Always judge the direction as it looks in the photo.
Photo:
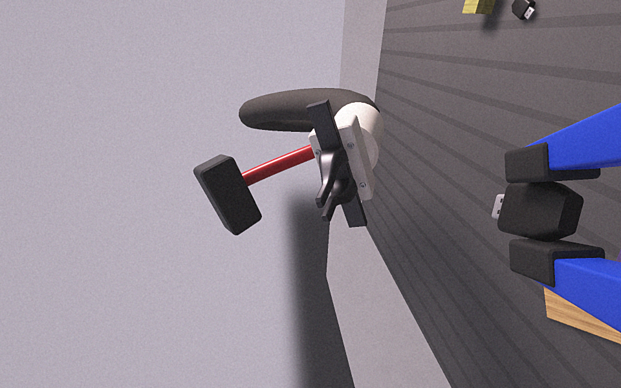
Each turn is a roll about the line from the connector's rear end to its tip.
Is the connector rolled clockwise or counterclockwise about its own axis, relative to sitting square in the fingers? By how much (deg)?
16 deg clockwise
